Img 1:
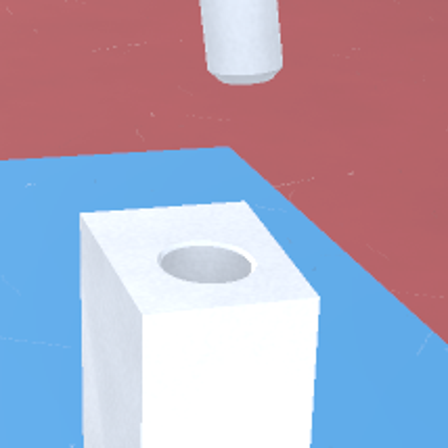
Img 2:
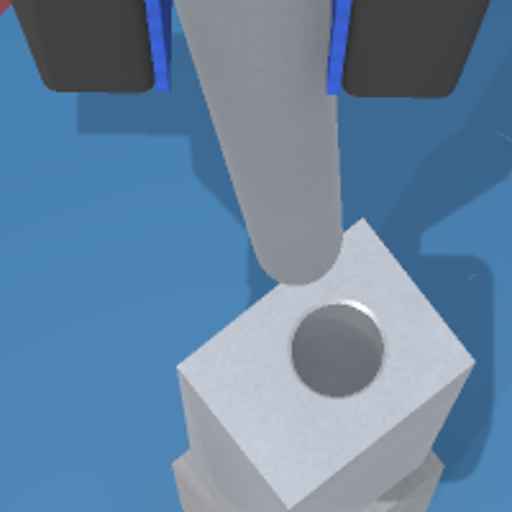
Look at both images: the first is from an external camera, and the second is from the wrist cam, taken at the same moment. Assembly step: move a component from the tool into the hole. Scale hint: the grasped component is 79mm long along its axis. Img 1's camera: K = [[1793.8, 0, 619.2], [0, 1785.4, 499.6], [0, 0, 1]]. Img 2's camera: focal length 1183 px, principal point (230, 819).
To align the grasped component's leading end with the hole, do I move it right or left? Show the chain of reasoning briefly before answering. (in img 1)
Tip at (246, 78), hole at (206, 261)
Gap along the axis ≈ 26.1 mm
Pushed straight in, it lands at (240, 247)
Its miss has a component of 33.0 px right
Scale that way ≈ 7.03 px/mm
Offset = 33.0 / 7.03 = 4.7 mm
So: left
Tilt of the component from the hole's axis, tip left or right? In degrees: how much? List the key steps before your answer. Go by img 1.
Tip at (246, 78)
10 mm back along its center line: (238, 5)
If it were straight, that would be at (249, 8)
The difference has a component of 10.4 px left
At about 7.49 px/mm, that's 10.4 / 7.49 = 1.4 mm
Its rear end leans asin(1.4 / 10) = 8° that way, so its tip points right
So: right, 8 degrees
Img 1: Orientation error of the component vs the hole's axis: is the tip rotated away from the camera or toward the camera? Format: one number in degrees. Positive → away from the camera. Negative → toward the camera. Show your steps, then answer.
Tip at (246, 78)
10 mm back along its center line: (238, 5)
If it were straight, that would be at (249, 8)
The difference has a component of 3.5 px away from the camera
At about 2.39 px/mm, that's 3.5 / 2.39 = 1.5 mm
Its rear end leans asin(1.5 / 10) = 9° that way, so its tip points toward the camera
So: -9
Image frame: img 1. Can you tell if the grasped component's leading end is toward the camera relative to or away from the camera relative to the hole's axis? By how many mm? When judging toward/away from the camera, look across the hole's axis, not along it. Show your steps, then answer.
Img 1: tip at (246, 78), hole at (206, 261)
Img 2: tip at (298, 241), hole at (337, 348)
Let g be the gap along the axis, d the offset away from img 1's camera, and s the offset to the right in img 1
s ≈ 4.7 mm
In img 1 it looks 25.8 mm out along the axis: 0.9 g + 0.44 d = 25.8
In img 2 it looks -7.0 mm across the axis (right is positive): -0.86 d - 0.51 s = -7.0
Solving: g = 26.0 mm, d = 5.4 mm
So: away, 5.4 mm
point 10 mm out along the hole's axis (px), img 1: (208, 198)
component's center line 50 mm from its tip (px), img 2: (265, 58)
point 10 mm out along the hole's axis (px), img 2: (343, 319)
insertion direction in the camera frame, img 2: [0.02, -0.02, 1.00]
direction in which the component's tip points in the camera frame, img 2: [0.11, -0.20, 0.97]
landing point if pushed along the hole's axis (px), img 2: (290, 329)
